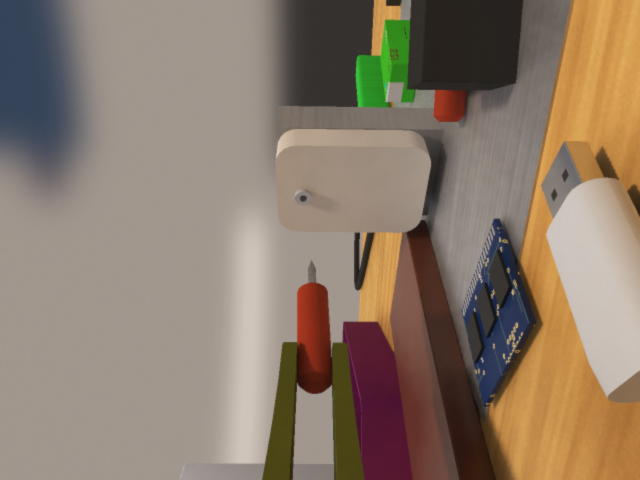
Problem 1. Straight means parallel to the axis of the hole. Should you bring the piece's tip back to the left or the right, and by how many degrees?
The right, 2°
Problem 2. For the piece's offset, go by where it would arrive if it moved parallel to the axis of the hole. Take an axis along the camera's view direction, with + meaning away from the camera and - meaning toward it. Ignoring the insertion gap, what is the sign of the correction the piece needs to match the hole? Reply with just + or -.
-
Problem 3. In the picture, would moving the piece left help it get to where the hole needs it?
Yes
